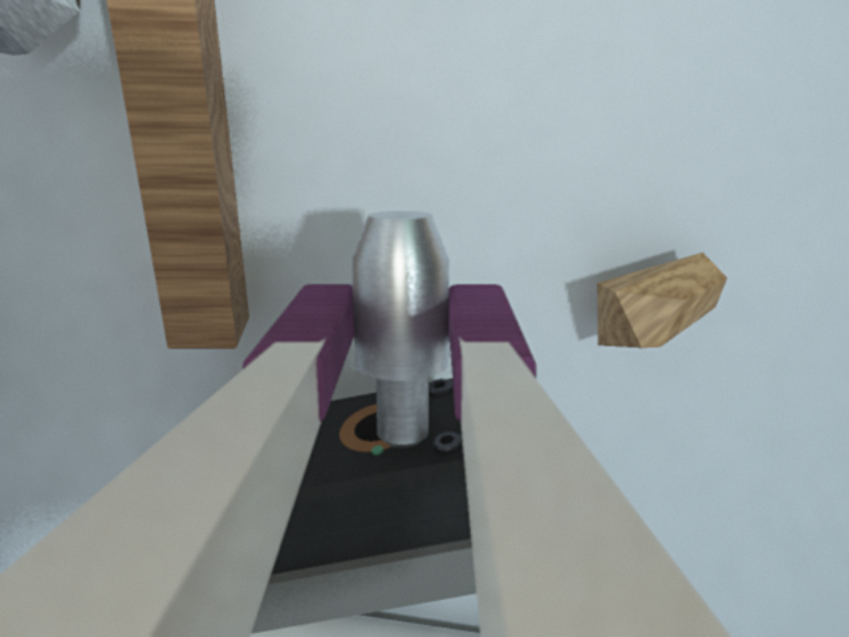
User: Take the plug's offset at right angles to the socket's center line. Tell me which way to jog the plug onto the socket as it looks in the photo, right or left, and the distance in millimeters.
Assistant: Left, 3.7 millimeters
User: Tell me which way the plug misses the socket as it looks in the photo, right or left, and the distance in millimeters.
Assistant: Right, 3.7 millimeters
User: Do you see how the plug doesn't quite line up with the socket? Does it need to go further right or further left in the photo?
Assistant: It needs to go further left.
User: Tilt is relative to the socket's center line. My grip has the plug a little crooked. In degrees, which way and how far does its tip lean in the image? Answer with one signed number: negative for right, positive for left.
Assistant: 12°
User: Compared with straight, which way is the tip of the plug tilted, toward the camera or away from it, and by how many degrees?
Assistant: Toward the camera, 9°
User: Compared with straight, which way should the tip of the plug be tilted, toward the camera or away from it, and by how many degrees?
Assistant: Away from the camera, 9°
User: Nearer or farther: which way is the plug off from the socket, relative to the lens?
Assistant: Nearer
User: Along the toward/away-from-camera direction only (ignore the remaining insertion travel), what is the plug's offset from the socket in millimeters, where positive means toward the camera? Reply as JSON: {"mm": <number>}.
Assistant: {"mm": 9.2}
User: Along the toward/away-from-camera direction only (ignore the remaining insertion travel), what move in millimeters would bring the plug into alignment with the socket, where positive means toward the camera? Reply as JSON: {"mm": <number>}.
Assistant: {"mm": -9.2}
